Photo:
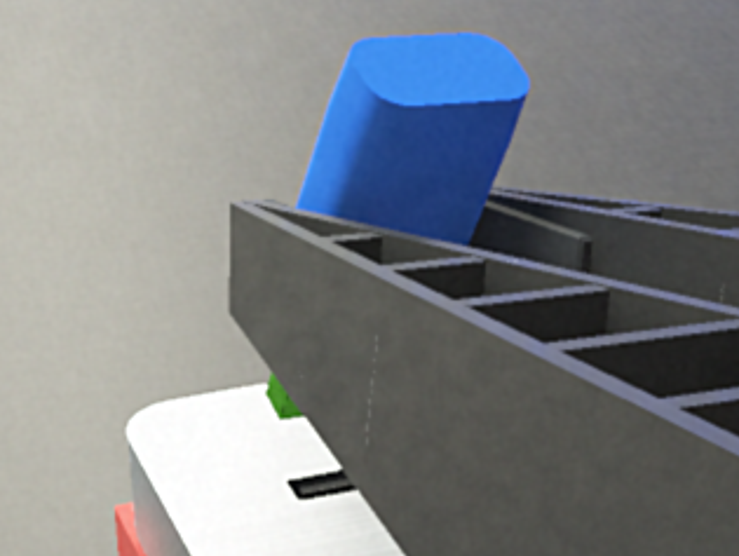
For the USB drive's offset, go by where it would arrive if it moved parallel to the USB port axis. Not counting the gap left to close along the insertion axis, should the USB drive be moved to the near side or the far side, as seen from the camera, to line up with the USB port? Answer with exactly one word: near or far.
far

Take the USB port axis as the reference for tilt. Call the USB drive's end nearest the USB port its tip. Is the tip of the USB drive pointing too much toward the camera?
No

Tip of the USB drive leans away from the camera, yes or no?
Yes

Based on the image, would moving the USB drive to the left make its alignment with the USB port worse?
Yes

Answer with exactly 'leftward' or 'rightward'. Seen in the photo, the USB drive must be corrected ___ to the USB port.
rightward

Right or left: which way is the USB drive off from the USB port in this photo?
It's off to the left.

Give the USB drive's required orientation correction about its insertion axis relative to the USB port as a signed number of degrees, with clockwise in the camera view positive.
7°

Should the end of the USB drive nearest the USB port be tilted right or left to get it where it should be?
right
